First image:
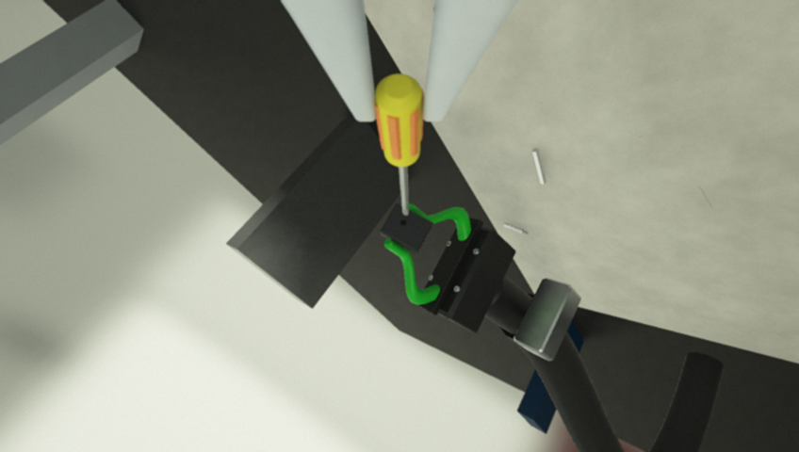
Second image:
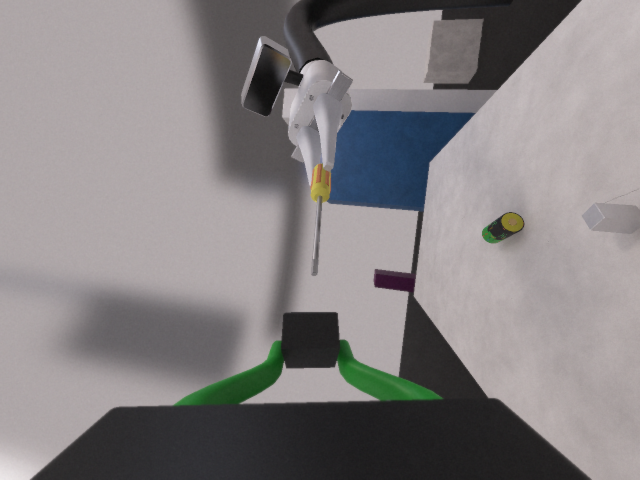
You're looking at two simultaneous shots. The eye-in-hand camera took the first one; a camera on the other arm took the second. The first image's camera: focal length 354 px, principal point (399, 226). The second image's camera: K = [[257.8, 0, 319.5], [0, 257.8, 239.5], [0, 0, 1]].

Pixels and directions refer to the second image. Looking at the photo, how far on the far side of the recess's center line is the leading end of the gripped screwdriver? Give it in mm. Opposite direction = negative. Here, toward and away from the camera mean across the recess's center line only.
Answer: -1.2
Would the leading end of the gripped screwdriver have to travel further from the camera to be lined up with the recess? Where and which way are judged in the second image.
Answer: Yes
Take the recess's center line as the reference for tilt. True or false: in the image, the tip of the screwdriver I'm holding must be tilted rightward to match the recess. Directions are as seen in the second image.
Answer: True
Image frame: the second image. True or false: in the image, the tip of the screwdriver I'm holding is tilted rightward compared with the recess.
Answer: False
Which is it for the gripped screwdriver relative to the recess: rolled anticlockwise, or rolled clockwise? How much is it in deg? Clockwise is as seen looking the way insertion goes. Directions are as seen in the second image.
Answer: Hard to tell from this view: probably between 24° clockwise and 17° anticlockwise. A closer look or another angle would help.
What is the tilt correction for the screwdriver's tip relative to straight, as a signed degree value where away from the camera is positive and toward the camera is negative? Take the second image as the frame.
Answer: +5°
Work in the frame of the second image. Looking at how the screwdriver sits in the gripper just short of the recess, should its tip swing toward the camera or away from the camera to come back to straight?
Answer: Its tip should swing 5° away from the camera.
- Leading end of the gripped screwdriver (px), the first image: (405, 212)
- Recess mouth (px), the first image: (403, 222)
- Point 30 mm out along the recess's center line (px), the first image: (404, 211)
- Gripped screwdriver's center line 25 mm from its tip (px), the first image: (404, 197)
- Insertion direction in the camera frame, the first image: [0.00, 0.20, 0.98]
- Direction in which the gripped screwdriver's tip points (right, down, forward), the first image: [0.04, 0.30, 0.95]
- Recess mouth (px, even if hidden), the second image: (314, 327)
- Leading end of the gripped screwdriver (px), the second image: (314, 274)
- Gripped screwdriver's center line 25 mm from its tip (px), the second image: (316, 242)
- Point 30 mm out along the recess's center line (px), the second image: (313, 275)
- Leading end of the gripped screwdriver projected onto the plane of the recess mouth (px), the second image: (314, 326)
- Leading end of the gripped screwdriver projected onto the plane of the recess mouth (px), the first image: (405, 222)
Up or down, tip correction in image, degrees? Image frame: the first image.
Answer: Up 6°
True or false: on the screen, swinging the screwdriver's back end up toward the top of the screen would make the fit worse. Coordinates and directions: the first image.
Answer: True
